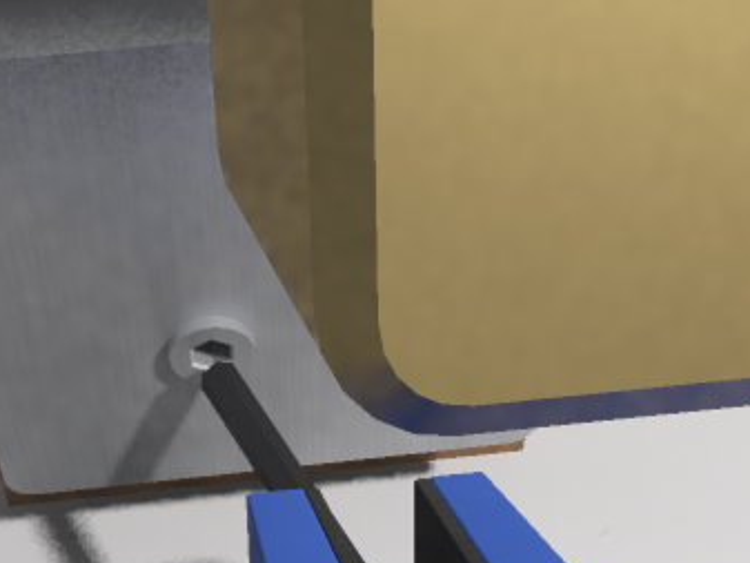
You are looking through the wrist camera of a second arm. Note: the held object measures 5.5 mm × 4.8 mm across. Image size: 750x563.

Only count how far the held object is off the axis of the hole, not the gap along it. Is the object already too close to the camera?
No
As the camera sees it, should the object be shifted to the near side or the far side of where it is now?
the near side
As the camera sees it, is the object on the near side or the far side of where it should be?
the far side
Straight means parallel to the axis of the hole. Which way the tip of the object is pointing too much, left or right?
It points too much to the left.
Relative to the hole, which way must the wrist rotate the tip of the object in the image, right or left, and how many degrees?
Right, 21 degrees
